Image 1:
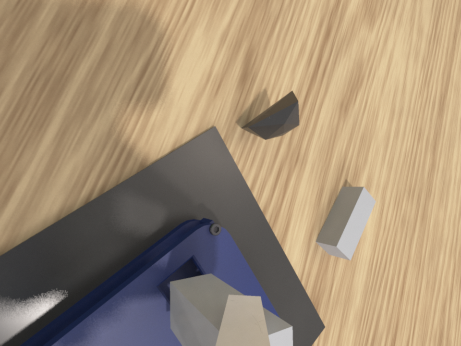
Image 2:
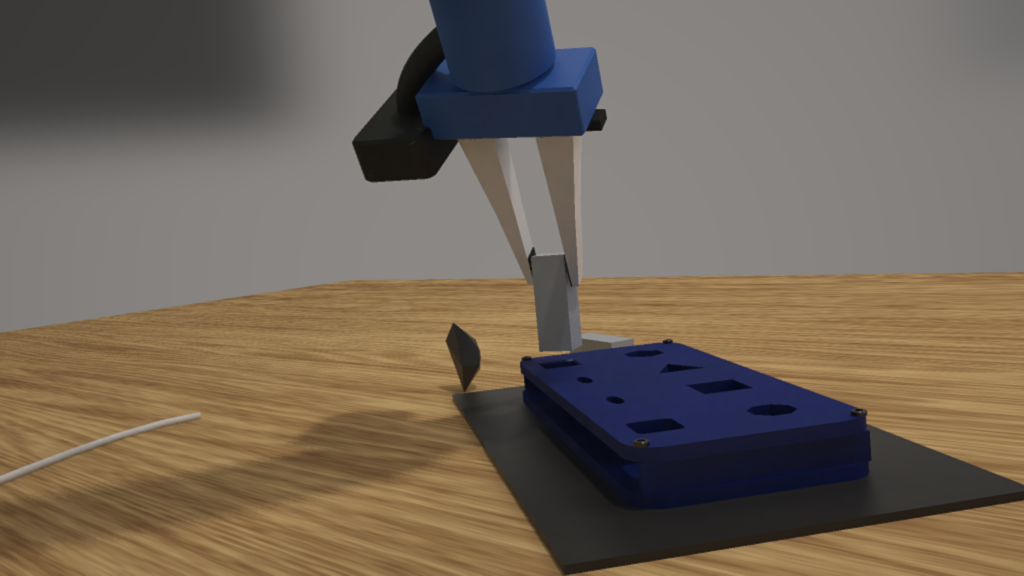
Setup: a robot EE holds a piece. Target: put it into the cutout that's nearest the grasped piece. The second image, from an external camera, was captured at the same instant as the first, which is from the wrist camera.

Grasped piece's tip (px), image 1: (191, 299)
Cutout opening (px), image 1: (187, 287)
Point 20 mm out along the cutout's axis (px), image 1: (205, 303)
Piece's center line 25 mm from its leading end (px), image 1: (218, 325)
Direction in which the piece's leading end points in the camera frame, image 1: [-0.50, 0.04, 0.86]
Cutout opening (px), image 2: (559, 363)
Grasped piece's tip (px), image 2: (561, 348)
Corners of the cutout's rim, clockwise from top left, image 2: (539, 363), (572, 359), (580, 364), (546, 368)
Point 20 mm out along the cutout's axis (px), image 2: (556, 328)
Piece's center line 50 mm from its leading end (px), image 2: (553, 257)
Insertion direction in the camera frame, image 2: [0.09, 0.99, 0.09]
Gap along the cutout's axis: 9.0 mm
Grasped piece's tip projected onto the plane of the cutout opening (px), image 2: (562, 364)
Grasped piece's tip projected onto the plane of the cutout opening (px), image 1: (184, 292)

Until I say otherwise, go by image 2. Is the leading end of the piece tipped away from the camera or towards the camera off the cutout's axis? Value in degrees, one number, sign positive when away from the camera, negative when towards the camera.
0

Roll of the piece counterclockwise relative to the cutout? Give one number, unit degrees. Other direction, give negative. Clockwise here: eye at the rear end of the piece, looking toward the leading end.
-32

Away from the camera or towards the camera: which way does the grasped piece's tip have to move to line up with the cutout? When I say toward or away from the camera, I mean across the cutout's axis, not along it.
Away

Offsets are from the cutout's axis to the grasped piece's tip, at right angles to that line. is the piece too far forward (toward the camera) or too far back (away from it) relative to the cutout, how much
too far forward, 2.2 mm

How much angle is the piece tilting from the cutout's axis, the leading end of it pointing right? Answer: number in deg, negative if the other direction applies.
0

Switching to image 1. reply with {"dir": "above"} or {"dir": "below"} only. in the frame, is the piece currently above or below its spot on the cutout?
{"dir": "below"}

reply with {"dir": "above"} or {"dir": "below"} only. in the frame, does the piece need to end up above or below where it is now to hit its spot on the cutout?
{"dir": "above"}
